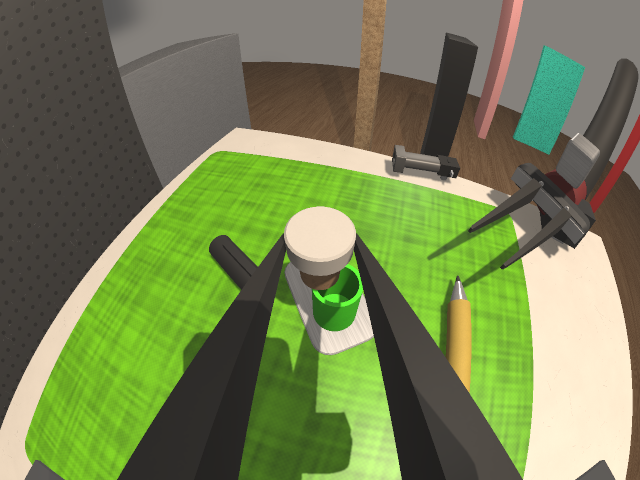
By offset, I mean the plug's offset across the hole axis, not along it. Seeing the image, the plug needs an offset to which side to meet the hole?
The right
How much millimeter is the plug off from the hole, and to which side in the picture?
9.6 mm to the left
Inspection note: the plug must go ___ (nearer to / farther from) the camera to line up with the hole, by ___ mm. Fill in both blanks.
Nearer to, 4.2 mm
